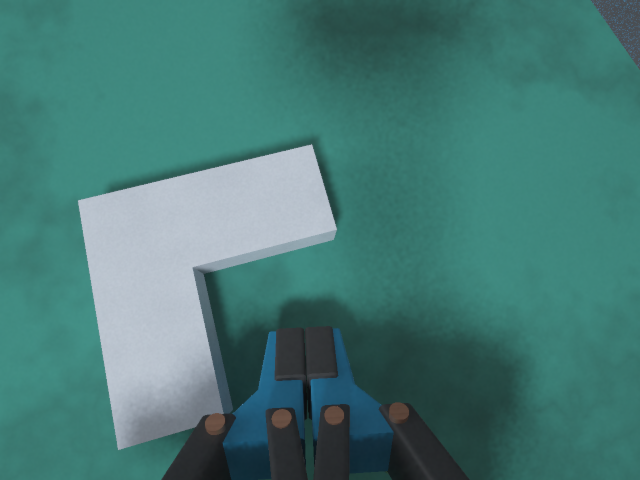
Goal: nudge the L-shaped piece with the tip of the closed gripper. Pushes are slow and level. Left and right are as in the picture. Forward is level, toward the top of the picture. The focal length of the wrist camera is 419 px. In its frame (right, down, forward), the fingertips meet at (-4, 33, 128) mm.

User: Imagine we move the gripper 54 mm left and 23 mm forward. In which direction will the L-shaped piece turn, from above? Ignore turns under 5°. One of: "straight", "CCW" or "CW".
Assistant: CW

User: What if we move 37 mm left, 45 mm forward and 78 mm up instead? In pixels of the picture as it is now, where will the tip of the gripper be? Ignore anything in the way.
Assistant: (48, 46)

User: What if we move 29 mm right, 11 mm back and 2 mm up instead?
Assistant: (403, 389)
